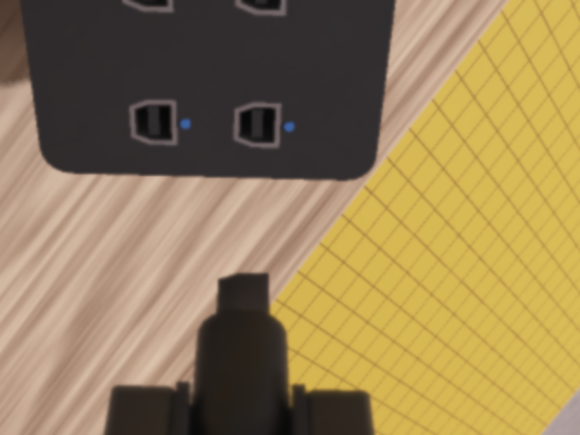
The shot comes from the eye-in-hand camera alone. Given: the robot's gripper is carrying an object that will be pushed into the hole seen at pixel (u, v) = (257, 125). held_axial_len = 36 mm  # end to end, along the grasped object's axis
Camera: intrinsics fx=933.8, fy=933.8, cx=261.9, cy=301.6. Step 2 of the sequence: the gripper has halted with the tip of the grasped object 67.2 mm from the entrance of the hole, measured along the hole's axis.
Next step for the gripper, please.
Move the object 2.0 mm right and 8.5 mm away from the camera. Then push it straight in.

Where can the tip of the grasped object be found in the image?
[243, 293]

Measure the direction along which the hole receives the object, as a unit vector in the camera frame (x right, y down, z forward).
[0.00, -0.63, 0.78]

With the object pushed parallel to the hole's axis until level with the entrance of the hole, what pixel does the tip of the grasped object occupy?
[248, 87]

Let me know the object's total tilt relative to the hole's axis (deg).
0 degrees
